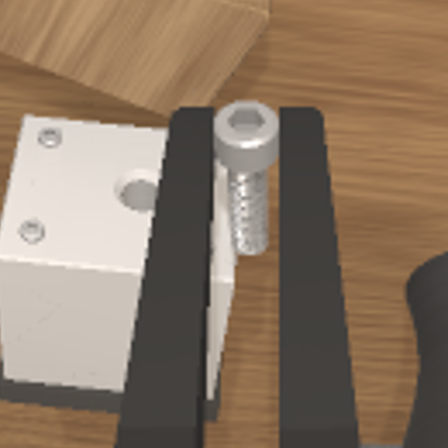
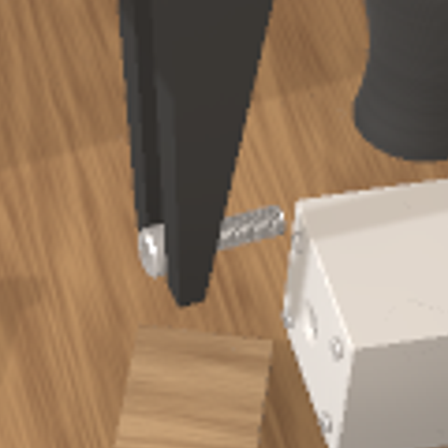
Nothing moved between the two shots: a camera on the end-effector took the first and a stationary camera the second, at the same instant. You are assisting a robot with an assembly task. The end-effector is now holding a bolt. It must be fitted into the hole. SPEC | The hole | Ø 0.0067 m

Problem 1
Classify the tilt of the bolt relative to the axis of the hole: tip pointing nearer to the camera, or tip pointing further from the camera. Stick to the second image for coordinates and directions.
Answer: further
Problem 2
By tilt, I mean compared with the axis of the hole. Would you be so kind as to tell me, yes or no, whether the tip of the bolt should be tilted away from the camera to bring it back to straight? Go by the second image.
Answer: No
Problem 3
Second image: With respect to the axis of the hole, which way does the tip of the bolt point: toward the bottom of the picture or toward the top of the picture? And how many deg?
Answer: 6.1° up
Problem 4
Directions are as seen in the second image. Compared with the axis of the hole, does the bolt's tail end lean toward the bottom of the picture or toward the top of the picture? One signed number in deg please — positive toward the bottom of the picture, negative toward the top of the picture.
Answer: 6.1
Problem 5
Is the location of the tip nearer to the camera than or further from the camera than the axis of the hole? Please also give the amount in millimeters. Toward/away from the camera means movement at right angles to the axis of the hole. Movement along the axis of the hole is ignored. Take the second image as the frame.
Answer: 4.2 mm further
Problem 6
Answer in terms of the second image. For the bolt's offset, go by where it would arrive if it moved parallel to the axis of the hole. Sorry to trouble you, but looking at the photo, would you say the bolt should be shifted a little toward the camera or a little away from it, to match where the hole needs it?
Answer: toward
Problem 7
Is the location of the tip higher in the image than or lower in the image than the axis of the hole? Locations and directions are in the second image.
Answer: higher
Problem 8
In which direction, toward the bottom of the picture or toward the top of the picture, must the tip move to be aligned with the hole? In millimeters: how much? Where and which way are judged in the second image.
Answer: 20.2 mm down
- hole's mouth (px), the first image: (141, 189)
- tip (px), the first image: (249, 242)
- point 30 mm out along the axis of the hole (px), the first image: (153, 55)
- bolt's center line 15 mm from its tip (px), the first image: (247, 178)
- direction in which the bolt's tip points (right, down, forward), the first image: [0.00, 0.72, 0.69]
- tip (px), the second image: (279, 219)
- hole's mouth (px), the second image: (309, 324)
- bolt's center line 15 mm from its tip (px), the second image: (206, 238)
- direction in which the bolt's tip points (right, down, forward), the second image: [0.94, -0.27, 0.20]
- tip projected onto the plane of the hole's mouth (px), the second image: (290, 217)
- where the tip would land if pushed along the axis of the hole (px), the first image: (247, 249)
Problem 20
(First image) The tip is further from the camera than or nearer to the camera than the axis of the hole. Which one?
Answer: nearer
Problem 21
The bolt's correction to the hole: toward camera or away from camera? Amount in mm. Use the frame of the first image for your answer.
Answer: Away from camera, 9.5 mm.
